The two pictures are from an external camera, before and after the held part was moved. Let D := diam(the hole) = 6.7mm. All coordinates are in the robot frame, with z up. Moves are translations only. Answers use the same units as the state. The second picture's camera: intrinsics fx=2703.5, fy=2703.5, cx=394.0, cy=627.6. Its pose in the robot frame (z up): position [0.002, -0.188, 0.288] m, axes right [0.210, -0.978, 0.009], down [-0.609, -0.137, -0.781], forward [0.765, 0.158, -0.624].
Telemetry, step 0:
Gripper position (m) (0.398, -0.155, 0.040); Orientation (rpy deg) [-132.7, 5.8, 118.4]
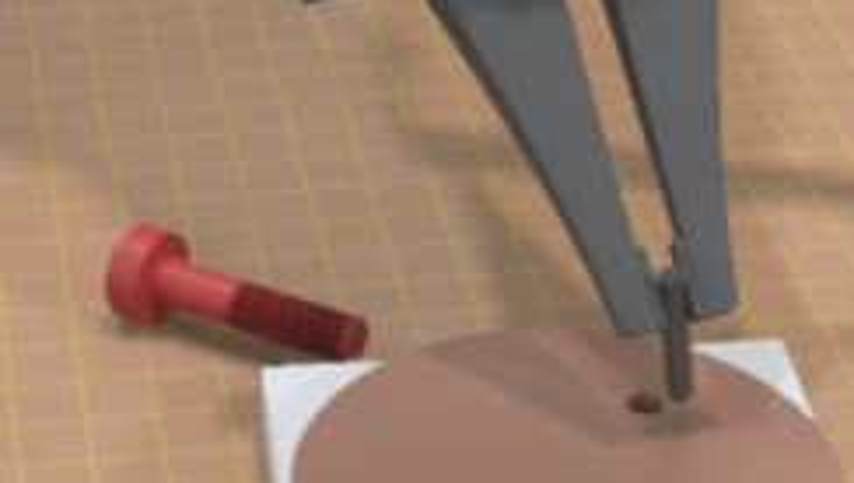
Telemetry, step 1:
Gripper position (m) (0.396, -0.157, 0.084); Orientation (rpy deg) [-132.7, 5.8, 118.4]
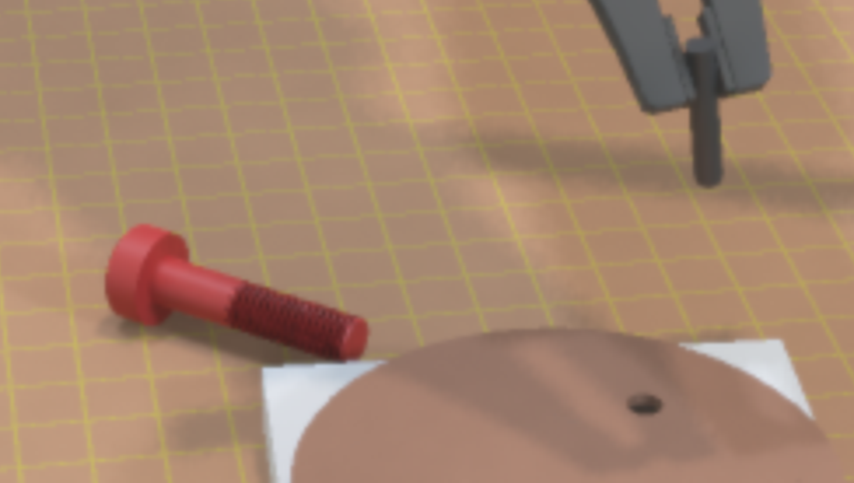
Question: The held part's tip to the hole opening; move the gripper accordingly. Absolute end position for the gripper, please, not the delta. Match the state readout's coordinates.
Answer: (0.398, -0.149, 0.038)
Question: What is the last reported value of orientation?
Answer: [-132.7, 5.8, 118.4]
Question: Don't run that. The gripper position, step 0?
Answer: (0.398, -0.155, 0.040)
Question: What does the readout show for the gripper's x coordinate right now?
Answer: 0.396 m
